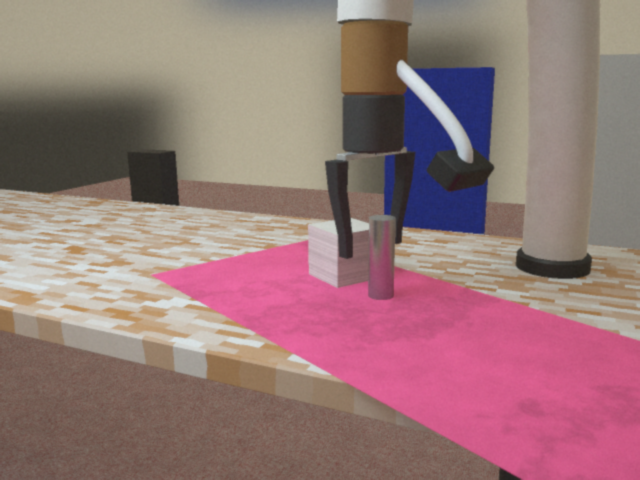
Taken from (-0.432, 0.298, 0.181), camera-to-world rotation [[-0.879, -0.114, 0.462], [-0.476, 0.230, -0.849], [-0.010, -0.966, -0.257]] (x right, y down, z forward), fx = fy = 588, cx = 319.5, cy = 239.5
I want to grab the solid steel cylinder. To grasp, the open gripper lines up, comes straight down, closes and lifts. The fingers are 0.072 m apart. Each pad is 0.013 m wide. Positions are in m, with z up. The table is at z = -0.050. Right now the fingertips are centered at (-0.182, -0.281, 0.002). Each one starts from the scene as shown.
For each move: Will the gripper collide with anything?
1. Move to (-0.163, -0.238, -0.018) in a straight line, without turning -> Yes.
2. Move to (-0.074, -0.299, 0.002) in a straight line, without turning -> Yes.
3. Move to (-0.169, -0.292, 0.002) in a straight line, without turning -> No.
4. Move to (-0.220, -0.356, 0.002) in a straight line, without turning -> Yes.
